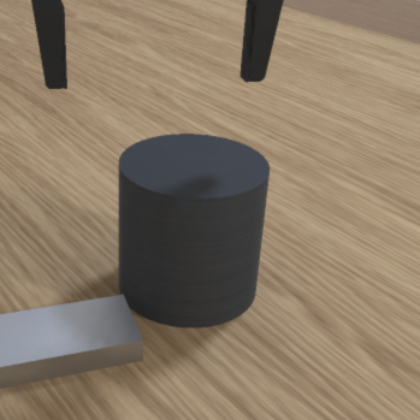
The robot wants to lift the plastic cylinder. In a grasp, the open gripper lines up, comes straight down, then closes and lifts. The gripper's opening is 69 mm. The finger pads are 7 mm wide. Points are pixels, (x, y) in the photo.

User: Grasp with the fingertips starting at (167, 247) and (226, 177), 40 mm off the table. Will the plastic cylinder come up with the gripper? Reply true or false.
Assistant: true
